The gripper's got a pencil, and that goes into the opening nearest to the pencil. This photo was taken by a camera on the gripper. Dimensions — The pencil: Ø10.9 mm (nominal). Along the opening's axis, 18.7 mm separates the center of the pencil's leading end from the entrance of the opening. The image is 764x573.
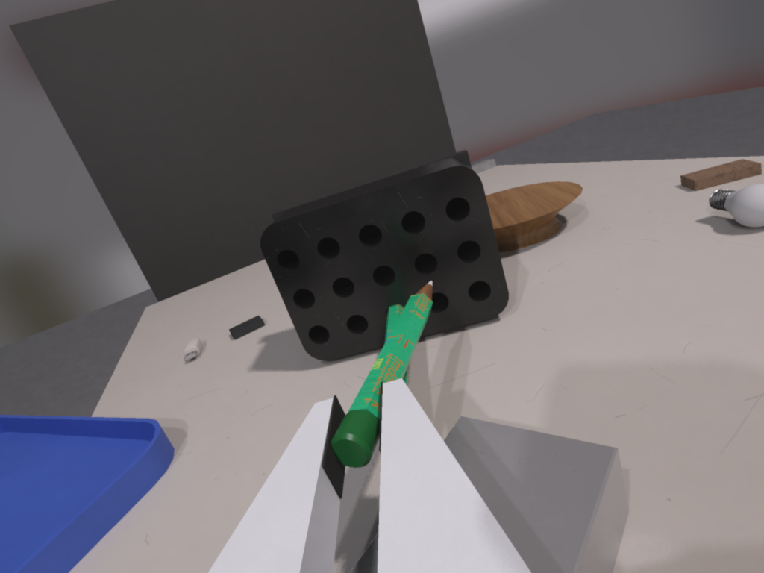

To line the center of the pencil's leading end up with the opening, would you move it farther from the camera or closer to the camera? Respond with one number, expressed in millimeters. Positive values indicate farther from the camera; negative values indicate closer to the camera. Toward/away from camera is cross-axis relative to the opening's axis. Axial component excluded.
-2.6
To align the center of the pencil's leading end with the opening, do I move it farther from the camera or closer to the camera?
closer
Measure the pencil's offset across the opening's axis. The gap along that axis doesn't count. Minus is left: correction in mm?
-1.5 mm
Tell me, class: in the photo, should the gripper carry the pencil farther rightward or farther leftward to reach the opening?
It should carry it farther leftward.
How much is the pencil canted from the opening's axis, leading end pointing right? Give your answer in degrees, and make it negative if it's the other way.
13.4
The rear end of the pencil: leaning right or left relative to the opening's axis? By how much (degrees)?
13.4° left
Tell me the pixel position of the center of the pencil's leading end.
(431, 281)
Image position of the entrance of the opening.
(425, 264)
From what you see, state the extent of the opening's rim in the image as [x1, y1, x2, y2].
[414, 253, 437, 274]
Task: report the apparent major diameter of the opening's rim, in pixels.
23
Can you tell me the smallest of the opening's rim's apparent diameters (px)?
22
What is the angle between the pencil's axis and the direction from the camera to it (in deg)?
24.8
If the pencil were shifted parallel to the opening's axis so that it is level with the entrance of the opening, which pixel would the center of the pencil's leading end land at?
(429, 268)
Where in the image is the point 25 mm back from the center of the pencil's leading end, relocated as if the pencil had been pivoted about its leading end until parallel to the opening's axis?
(434, 303)
